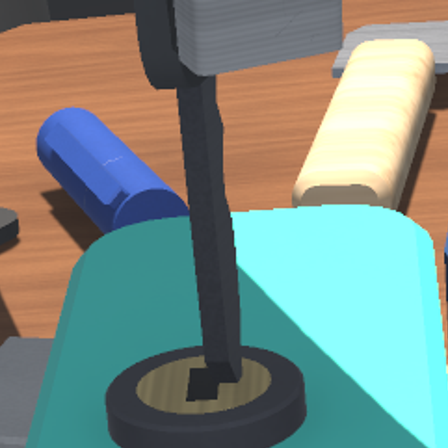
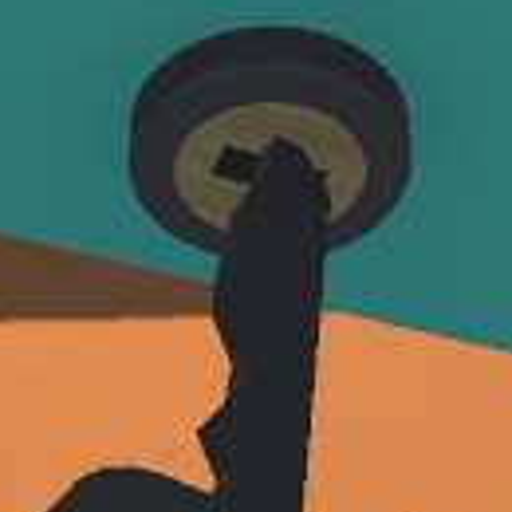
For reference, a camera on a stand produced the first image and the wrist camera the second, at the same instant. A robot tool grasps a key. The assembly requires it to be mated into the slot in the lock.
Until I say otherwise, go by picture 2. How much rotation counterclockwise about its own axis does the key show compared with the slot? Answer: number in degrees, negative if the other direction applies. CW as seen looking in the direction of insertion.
-11

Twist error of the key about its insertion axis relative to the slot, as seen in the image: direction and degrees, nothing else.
clockwise 11°

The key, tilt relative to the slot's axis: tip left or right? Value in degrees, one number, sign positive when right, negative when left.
5

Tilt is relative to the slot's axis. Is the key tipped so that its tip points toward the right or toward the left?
Its tip points toward the right.

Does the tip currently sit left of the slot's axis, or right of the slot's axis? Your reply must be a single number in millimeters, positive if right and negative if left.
1

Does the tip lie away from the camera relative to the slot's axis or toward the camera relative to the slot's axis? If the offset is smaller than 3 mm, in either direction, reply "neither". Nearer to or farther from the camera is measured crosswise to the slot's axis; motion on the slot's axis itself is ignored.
neither

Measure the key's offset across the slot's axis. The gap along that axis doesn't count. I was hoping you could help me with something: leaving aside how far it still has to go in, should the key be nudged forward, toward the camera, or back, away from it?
back
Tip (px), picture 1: [228, 379]
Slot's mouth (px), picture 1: [203, 384]
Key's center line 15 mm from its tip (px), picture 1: [213, 227]
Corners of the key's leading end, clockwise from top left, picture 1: [219, 375], [242, 375], [237, 382], [213, 383]
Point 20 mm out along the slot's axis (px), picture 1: [183, 187]
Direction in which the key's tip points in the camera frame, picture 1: [0.13, 0.93, 0.35]
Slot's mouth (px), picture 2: [270, 173]
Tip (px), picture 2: [280, 151]
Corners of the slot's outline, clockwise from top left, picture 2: [224, 144], [330, 171], [313, 200], [209, 174]
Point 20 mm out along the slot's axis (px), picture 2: [273, 414]
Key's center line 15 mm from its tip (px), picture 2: [261, 327]
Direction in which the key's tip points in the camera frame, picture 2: [0.09, -0.85, 0.52]
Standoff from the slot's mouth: 0 mm
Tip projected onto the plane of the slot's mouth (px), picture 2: [280, 148]
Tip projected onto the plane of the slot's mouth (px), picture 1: [228, 381]
